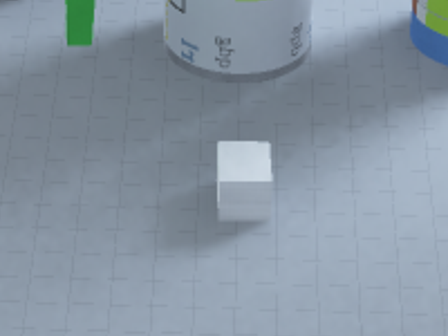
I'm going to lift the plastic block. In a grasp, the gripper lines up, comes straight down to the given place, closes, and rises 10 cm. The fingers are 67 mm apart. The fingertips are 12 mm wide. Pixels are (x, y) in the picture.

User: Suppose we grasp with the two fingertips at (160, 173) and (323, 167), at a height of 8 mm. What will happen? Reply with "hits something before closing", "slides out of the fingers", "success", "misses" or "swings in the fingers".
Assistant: success
